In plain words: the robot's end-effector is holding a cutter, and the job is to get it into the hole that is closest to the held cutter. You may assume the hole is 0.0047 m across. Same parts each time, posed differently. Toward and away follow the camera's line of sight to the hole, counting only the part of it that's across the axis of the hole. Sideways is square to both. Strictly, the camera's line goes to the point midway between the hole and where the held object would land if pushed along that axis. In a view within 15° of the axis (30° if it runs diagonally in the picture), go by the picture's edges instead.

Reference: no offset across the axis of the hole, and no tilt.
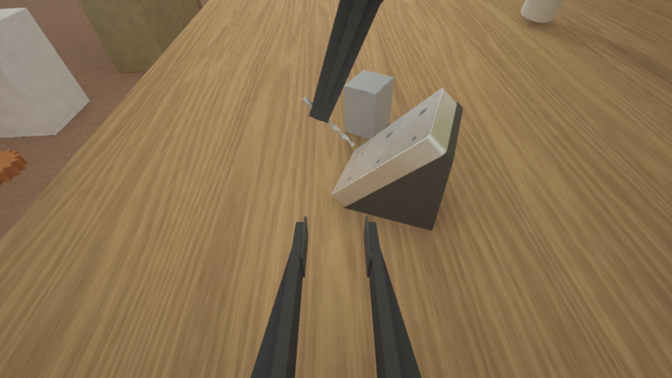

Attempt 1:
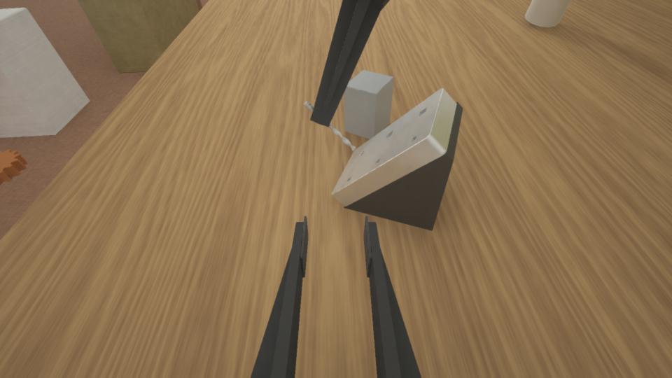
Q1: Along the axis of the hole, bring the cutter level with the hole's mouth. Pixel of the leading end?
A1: x=360, y=154
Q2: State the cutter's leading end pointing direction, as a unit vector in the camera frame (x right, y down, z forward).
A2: [0.72, 0.62, 0.30]

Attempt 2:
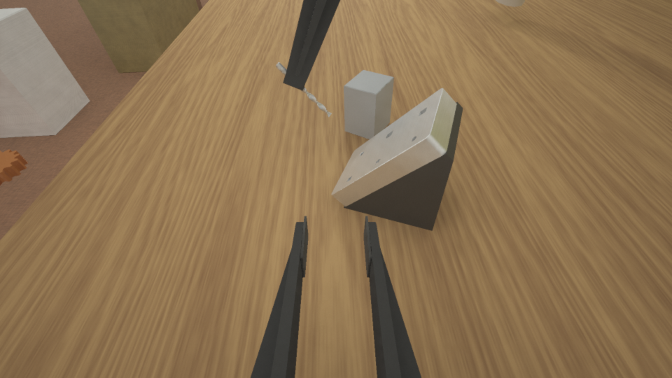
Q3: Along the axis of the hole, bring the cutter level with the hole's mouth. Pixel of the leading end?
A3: x=365, y=149
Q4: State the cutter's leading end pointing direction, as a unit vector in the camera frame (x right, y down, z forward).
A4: [0.71, 0.62, 0.33]

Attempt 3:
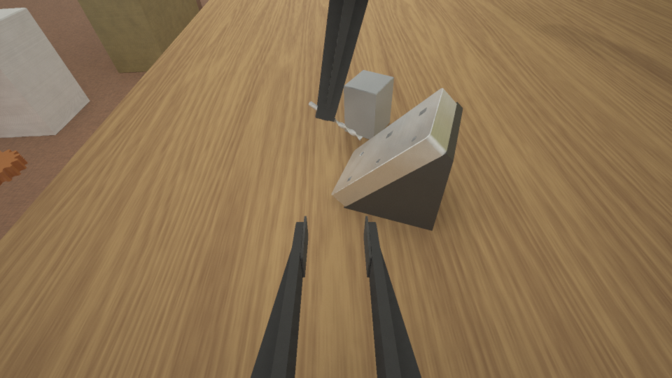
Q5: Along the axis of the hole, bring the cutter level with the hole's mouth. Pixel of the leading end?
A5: x=369, y=146
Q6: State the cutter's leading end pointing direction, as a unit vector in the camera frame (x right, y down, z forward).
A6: [0.79, 0.58, -0.18]

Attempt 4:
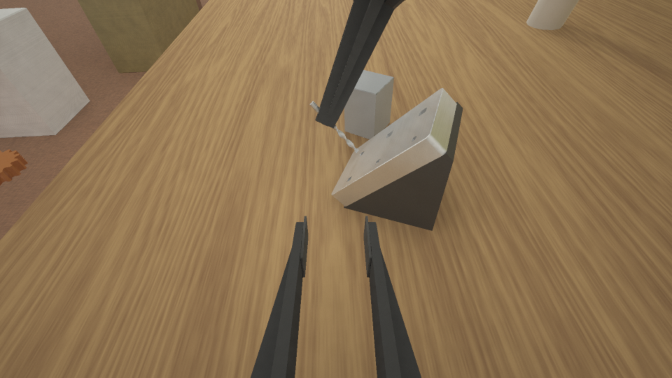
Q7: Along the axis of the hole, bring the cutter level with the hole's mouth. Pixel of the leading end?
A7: x=360, y=154
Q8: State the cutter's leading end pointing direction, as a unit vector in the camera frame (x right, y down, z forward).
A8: [0.68, 0.65, 0.33]
